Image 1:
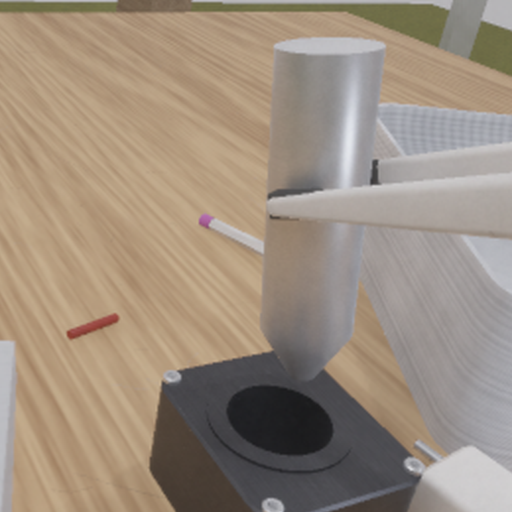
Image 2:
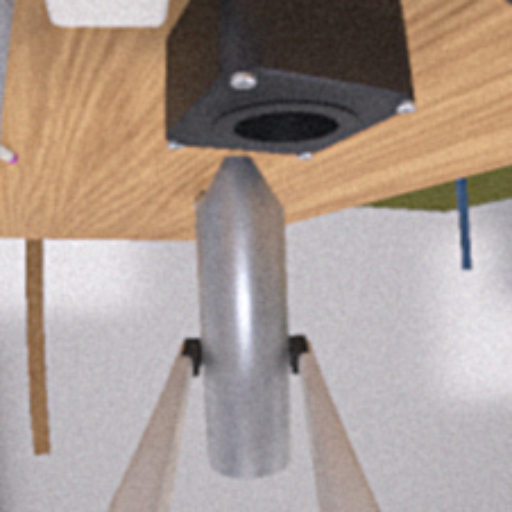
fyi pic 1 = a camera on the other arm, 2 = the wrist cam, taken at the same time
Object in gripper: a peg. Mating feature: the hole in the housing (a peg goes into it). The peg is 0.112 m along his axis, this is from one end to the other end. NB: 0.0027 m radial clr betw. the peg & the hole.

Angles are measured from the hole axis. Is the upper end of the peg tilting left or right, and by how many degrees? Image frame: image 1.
Left, 8.8 degrees

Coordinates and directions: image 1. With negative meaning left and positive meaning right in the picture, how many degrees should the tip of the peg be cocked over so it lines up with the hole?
-8.8°

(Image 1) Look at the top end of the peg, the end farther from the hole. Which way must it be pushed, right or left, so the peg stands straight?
Right

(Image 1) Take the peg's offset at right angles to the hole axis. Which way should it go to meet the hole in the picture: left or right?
Left

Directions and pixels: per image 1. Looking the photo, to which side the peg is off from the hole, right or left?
Right

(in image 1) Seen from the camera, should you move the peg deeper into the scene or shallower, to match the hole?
Shallower

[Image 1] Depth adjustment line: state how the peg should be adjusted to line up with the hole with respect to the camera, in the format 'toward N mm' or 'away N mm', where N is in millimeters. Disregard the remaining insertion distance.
toward 17.1 mm

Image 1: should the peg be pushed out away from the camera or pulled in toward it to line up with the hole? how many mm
pulled in toward the camera, 17.1 mm

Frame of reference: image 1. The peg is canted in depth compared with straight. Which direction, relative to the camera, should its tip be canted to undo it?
Away from the camera
